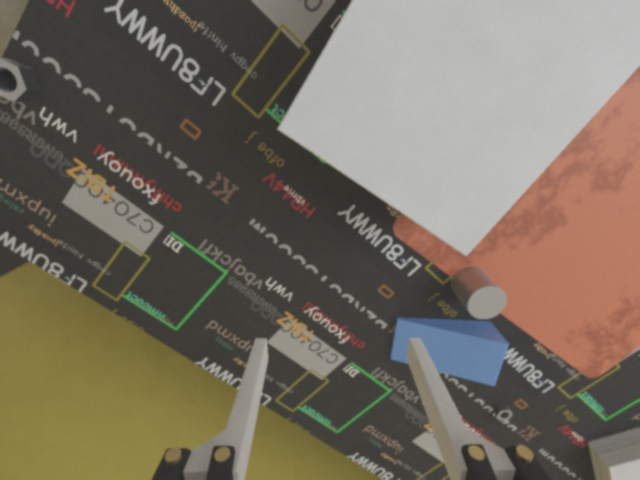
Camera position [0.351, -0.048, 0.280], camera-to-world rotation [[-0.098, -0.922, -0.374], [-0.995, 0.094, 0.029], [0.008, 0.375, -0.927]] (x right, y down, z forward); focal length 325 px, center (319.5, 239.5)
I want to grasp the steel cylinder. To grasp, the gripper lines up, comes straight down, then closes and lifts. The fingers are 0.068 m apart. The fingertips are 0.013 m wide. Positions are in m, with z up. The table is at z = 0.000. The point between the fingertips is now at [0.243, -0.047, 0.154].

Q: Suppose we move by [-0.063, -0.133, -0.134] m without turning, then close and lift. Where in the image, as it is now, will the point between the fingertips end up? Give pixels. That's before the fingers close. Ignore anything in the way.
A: [477, 291]

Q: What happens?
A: It's held firmly, and lifts cleanly.

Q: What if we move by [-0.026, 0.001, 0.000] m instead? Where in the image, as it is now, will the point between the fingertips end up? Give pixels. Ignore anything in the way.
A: [340, 389]

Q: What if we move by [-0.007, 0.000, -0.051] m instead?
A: [334, 303]

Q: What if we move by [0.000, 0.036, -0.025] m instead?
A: [270, 323]

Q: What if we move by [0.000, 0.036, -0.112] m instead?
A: [284, 257]
